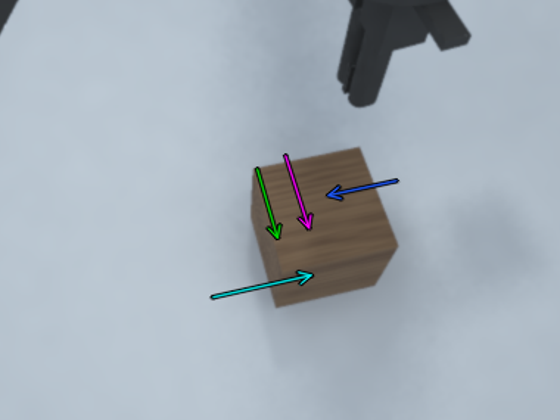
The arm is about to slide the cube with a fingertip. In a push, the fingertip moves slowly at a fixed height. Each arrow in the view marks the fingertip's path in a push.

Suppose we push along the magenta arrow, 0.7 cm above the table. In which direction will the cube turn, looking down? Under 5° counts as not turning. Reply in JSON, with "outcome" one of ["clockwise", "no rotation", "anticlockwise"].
{"outcome": "no rotation"}
